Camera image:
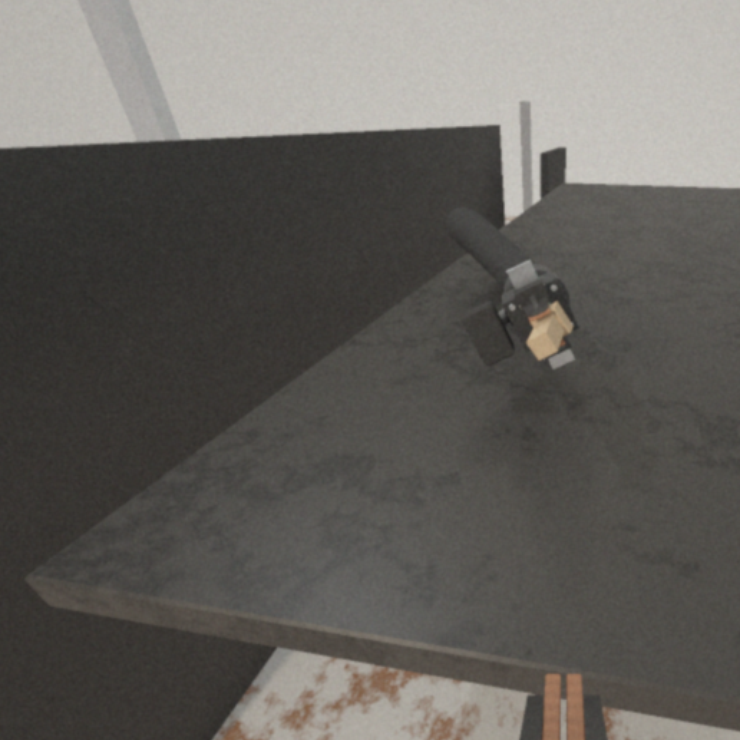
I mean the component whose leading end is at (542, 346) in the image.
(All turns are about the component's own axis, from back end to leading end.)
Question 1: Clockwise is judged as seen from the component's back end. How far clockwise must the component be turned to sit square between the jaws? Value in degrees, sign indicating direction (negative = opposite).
-7

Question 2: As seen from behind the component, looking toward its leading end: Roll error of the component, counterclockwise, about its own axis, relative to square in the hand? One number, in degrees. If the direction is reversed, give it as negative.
-7

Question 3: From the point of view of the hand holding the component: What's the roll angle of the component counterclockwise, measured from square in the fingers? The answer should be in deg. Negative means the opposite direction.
-7
